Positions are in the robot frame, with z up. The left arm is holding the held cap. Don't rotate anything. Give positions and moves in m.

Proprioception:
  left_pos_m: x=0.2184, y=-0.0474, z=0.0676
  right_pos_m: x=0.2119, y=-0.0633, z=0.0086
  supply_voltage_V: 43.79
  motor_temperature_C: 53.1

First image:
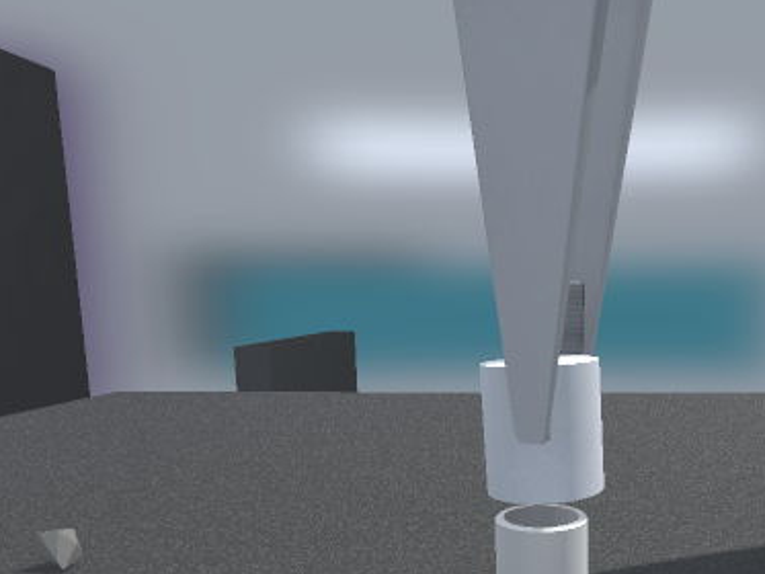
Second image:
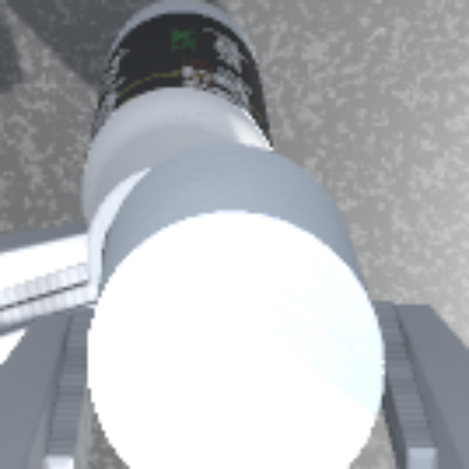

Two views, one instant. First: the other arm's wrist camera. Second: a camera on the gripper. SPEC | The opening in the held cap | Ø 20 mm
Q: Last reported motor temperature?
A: 53.1 C
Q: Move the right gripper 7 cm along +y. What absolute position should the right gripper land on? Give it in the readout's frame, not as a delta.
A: x=0.2119, y=0.0067, z=0.0086
